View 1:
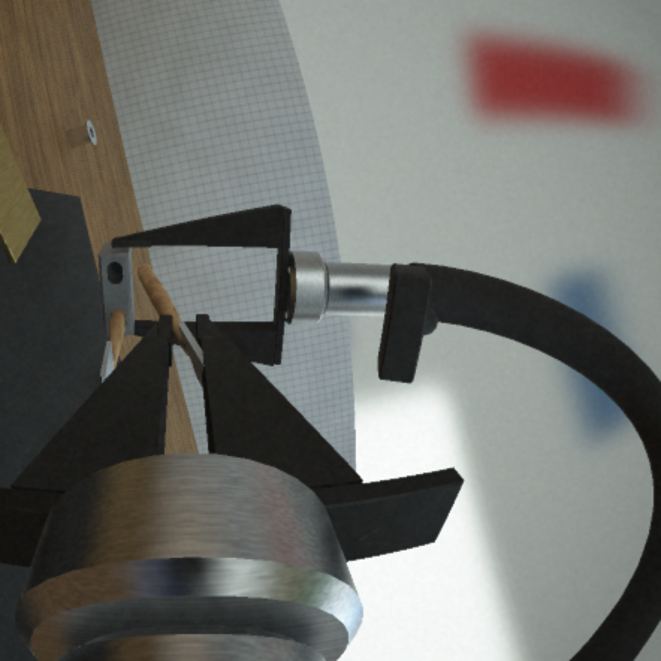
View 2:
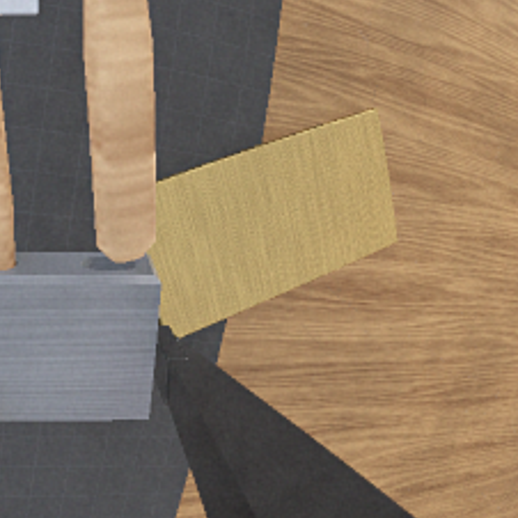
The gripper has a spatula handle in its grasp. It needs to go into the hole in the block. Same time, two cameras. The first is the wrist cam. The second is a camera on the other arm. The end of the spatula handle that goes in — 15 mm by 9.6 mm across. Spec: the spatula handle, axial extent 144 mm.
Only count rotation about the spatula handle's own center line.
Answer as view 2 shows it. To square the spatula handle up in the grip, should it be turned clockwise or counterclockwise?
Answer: Clockwise
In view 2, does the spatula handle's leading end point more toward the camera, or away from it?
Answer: Away
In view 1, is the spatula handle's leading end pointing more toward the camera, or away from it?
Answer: Away
